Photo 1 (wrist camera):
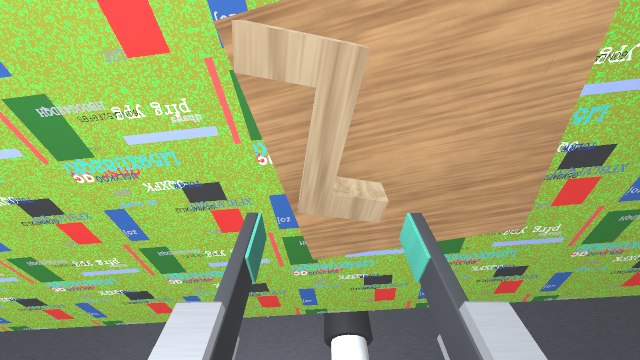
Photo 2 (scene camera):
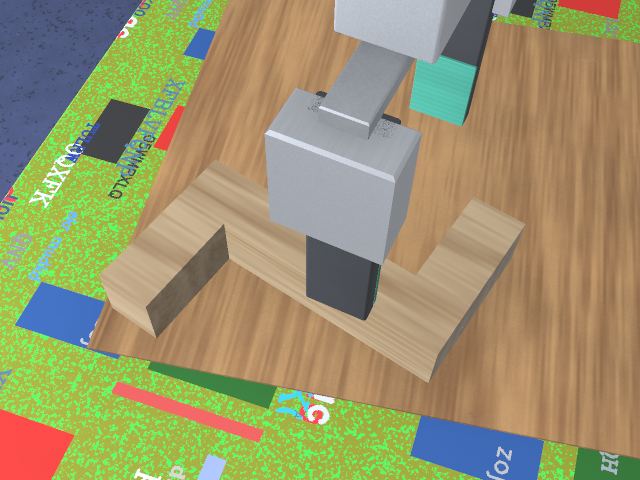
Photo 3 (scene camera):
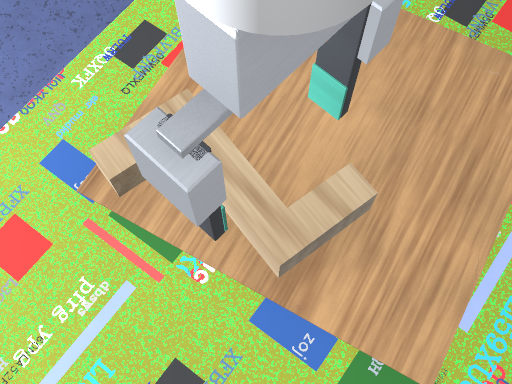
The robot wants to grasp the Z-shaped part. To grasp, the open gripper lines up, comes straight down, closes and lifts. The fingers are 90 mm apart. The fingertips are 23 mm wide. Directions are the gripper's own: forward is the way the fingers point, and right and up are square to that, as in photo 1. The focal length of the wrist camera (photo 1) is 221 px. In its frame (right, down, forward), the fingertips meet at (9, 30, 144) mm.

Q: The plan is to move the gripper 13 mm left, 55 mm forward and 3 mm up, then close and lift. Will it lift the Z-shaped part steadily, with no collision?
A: Yes.

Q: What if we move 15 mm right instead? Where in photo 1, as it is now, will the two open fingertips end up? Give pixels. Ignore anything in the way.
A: (288, 225) and (426, 225)

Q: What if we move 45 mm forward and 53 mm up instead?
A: (267, 120) and (399, 121)
